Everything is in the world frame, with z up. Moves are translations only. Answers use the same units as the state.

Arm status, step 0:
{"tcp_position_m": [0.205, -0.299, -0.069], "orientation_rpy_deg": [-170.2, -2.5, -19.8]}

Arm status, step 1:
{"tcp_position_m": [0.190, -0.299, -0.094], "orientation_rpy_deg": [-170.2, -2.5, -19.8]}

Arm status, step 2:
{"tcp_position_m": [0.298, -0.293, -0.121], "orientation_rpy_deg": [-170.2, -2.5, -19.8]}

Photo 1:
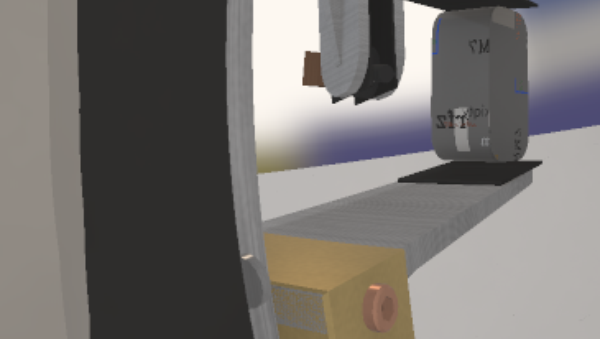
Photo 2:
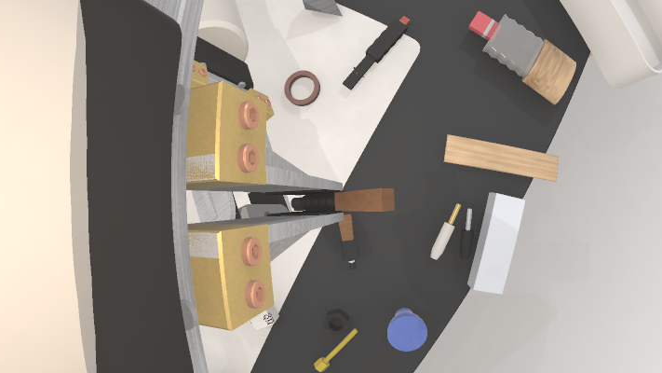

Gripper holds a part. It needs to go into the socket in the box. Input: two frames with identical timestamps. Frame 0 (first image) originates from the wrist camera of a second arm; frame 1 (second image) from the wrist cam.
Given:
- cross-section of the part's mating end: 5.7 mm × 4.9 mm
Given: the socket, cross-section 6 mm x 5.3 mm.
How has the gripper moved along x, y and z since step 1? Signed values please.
[0.108, 0.006, -0.027]
